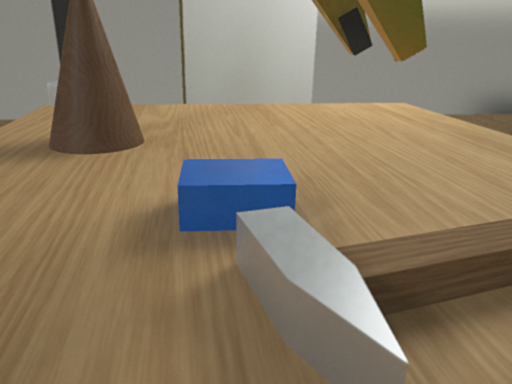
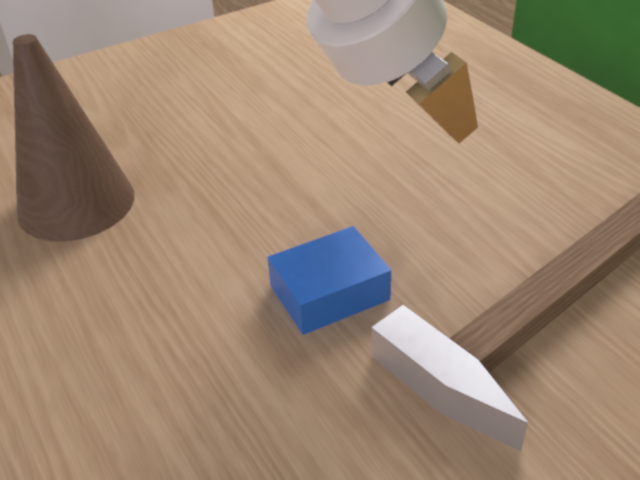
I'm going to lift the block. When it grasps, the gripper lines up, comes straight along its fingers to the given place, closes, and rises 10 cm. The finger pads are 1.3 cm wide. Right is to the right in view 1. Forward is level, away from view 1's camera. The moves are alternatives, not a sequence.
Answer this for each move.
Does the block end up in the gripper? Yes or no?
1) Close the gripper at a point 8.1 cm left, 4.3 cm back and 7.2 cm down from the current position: Yes
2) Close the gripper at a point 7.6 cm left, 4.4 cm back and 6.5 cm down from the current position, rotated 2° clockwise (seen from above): Yes
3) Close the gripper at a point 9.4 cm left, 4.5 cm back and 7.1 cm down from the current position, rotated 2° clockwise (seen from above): Yes
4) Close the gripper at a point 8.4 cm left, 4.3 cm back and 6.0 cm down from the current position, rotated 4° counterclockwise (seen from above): Yes
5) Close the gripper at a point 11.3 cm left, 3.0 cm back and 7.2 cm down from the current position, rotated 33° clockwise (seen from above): No
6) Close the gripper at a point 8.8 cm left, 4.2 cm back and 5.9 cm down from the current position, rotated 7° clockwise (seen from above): Yes
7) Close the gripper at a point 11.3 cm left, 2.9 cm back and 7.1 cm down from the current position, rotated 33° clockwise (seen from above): No
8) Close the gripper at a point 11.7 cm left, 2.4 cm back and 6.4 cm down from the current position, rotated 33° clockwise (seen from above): No
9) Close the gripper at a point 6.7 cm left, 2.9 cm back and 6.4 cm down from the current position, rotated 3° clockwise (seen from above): No
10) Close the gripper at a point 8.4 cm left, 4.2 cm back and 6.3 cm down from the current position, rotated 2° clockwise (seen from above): Yes
